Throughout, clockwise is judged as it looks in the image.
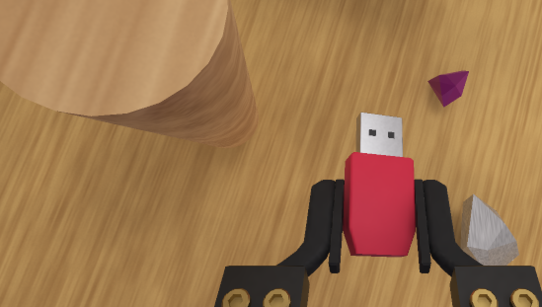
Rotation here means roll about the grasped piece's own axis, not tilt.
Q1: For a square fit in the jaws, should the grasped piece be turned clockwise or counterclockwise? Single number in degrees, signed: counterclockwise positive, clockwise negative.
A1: 18
